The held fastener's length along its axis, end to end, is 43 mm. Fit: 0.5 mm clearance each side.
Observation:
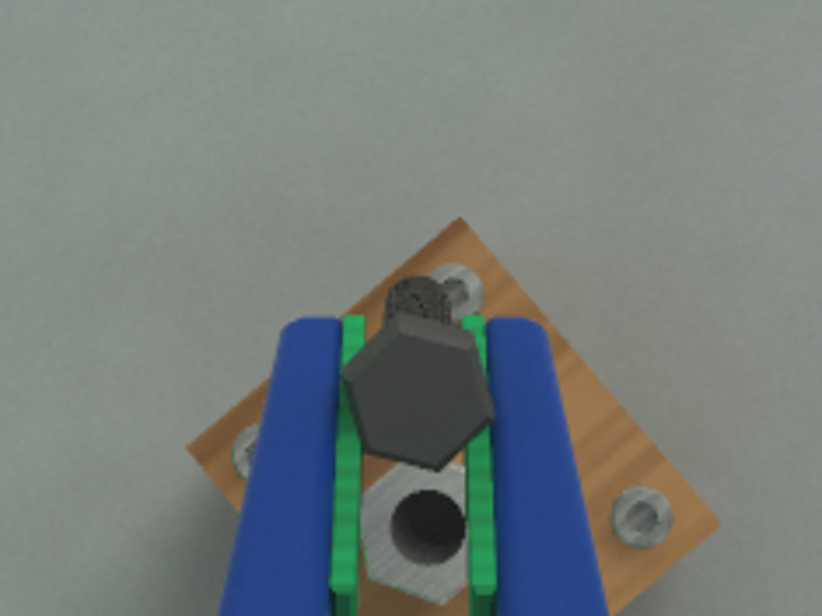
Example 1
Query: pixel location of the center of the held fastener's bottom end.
x=417, y=305
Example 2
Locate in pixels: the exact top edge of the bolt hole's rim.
x=428, y=489
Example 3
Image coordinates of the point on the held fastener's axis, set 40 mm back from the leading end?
x=418, y=392
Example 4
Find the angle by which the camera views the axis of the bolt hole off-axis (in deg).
4°
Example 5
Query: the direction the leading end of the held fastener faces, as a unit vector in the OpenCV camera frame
[0.02, -0.14, 0.99]
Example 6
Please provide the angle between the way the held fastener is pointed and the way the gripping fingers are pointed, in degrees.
30°
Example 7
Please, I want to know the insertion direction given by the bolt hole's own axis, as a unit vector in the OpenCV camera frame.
[0.07, 0.07, 1.00]
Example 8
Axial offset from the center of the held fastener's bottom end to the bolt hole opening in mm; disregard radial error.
Can't tell exactly from nearly end-on: roughly 0 to 12 mm. A side view would settle it.
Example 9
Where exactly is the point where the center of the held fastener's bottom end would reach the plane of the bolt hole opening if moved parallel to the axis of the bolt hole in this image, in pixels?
x=418, y=307
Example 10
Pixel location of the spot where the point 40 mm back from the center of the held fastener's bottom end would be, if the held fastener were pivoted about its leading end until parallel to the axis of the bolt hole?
x=387, y=267
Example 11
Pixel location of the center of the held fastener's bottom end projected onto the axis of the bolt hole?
x=427, y=529
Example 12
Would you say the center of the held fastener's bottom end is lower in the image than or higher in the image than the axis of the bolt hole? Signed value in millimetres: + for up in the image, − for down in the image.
20.2
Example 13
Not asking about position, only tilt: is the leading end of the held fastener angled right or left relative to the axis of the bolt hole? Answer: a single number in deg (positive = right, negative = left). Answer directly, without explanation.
-3
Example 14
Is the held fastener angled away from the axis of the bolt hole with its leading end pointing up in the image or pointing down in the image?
Up
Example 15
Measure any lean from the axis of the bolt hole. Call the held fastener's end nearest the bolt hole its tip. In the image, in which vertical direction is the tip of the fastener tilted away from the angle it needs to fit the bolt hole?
Up
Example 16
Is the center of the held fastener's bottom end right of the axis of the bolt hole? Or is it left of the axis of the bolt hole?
Left
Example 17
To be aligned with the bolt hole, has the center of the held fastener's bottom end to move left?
No
